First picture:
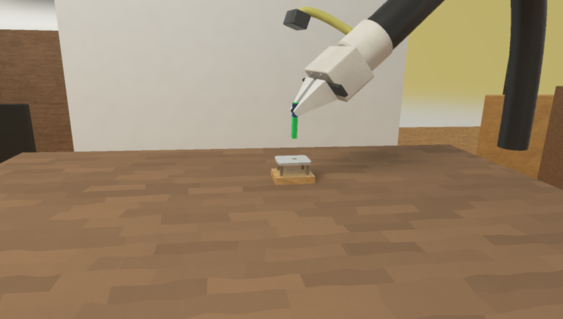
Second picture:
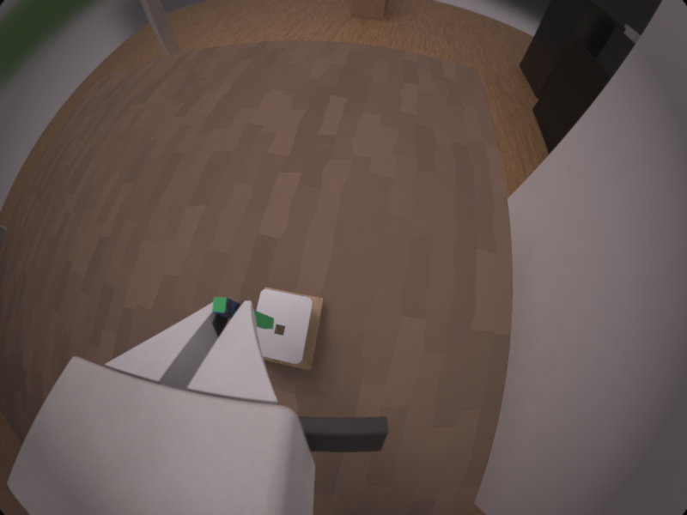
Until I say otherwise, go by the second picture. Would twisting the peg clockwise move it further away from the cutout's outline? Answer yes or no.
No
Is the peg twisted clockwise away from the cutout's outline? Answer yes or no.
No
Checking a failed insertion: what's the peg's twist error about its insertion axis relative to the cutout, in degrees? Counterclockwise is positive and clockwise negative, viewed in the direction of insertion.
9.8°
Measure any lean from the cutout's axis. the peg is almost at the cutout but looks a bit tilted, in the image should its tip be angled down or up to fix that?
its tip should be angled up.
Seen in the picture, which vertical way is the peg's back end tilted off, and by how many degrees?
Up, 2.5°
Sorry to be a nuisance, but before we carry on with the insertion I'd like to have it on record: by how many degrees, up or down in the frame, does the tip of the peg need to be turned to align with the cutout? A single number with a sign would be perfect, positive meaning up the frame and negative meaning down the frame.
+2.5°
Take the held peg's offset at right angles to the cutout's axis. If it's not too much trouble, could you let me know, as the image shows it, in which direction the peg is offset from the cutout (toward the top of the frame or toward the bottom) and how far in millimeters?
Toward the top of the frame, 2 mm
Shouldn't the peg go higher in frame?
No
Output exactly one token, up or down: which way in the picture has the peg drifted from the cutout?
up
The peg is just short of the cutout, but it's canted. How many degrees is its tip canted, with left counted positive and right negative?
-8.4°
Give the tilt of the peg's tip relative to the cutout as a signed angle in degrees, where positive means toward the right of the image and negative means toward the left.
+8.4°
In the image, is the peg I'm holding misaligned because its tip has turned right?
Yes
